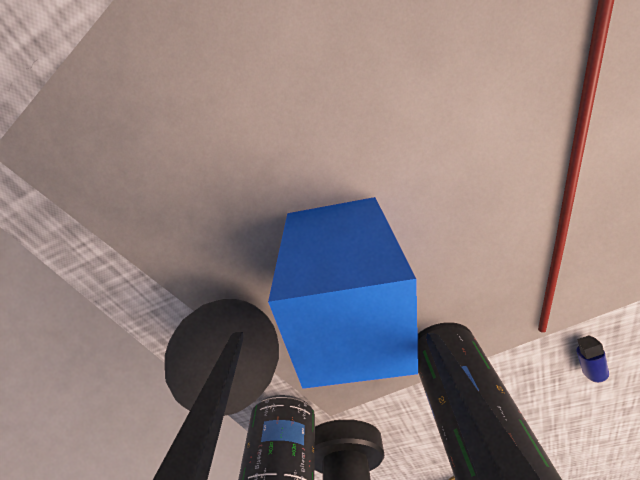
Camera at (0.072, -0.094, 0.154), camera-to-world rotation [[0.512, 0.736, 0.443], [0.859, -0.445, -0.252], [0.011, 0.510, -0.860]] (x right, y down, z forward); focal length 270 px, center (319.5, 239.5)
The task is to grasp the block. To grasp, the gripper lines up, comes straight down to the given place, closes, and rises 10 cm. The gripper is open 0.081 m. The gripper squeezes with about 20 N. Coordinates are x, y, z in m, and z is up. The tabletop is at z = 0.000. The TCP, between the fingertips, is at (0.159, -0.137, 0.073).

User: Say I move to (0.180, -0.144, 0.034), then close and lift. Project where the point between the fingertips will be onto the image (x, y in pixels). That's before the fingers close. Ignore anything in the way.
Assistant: (339, 306)

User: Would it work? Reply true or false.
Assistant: true

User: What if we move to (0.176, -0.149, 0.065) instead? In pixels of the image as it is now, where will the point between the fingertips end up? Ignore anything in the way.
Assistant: (331, 350)

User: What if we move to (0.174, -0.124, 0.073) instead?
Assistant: (378, 343)

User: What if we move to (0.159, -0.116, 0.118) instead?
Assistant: (412, 437)

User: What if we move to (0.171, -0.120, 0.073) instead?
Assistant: (383, 337)

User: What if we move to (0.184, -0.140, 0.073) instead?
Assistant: (355, 367)

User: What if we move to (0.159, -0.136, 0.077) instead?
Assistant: (339, 339)

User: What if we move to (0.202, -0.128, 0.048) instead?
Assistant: (383, 336)

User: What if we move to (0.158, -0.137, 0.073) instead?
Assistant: (334, 333)
